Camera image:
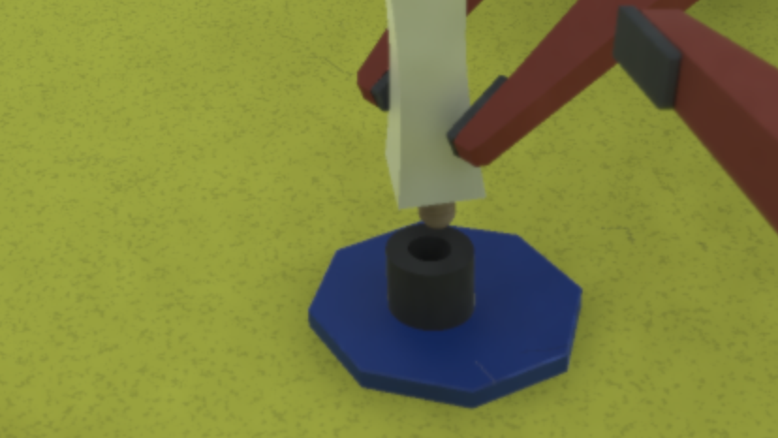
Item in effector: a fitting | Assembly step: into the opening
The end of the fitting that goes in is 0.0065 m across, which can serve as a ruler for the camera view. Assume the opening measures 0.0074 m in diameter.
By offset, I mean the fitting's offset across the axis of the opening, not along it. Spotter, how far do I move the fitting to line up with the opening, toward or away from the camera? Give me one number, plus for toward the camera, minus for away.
+8.2 mm
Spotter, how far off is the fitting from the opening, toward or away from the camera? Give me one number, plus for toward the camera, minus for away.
-8.2 mm
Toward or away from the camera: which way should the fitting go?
Toward the camera
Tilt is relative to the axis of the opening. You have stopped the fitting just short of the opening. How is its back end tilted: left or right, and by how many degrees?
Left, 2°
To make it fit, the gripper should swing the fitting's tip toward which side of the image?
Left
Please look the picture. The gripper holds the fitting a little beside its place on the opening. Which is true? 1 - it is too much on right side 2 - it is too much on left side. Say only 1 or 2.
1
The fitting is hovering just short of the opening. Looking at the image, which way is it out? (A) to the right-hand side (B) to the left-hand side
A
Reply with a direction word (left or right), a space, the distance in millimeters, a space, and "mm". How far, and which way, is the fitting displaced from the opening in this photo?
right 1.4 mm
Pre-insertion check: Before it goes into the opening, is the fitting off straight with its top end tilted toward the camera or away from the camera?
Its top end is tilted 12° toward the camera.
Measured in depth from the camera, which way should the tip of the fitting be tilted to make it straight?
Toward the camera
